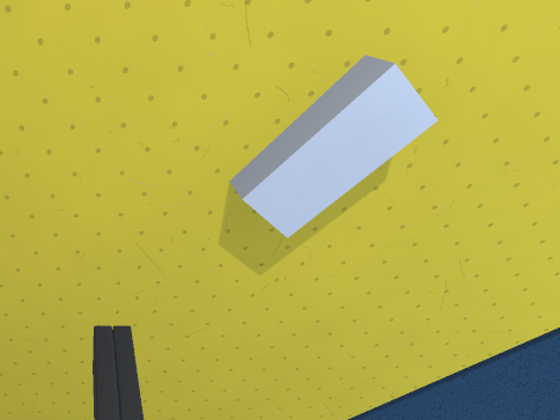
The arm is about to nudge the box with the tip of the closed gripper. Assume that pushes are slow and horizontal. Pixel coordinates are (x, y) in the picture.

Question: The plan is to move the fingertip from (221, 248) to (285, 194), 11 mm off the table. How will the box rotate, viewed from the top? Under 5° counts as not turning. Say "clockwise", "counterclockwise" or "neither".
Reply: neither
